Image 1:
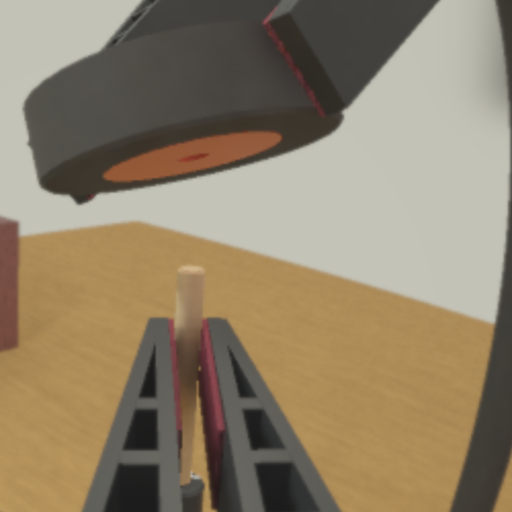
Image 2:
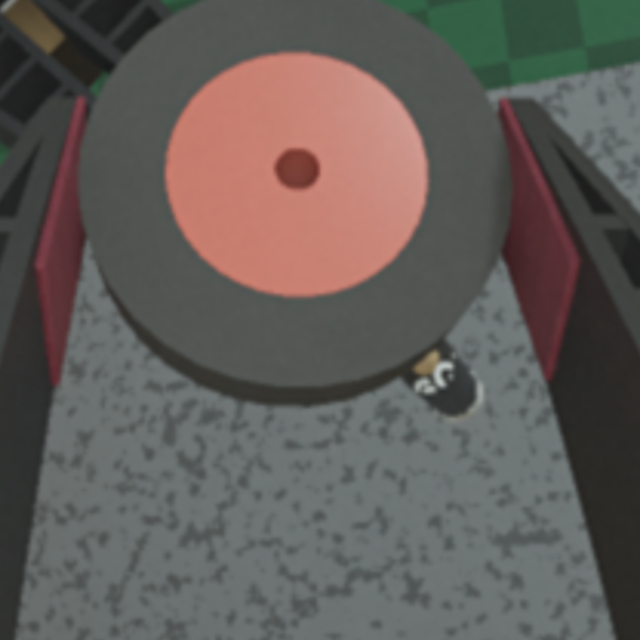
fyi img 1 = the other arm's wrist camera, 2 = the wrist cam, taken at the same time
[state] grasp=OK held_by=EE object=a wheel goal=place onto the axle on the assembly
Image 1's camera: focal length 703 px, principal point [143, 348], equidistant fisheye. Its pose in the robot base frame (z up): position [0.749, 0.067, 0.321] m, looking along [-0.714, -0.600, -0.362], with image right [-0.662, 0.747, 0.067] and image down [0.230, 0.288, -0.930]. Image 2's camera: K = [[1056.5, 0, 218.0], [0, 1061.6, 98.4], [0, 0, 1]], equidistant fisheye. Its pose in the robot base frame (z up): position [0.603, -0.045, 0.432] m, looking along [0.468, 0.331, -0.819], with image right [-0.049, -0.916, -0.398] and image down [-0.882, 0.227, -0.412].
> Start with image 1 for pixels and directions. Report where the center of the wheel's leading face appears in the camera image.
[193, 157]
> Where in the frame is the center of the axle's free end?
[191, 268]
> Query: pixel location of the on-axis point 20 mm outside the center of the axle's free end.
[197, 160]
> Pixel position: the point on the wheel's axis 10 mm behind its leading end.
[179, 102]
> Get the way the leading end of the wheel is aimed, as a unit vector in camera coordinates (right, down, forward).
[0.22, 0.97, 0.09]
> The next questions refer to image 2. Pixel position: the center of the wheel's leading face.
[291, 210]
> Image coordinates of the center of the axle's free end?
[365, 296]
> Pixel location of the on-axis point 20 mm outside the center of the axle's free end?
[326, 254]
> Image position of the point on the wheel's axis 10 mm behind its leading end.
[295, 181]
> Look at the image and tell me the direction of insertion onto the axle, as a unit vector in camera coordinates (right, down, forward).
[0.37, 0.43, 0.82]
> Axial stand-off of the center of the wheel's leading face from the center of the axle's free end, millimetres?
21.1 mm
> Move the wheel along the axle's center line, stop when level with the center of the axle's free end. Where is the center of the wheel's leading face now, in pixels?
[335, 259]
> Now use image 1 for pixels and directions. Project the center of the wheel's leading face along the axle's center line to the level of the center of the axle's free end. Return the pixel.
[187, 278]
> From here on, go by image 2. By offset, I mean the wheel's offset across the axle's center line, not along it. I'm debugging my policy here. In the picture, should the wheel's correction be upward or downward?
Downward
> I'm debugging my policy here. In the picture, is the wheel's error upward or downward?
Upward
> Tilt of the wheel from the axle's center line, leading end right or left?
Left
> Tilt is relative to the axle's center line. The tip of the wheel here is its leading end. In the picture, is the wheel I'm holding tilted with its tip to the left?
Yes
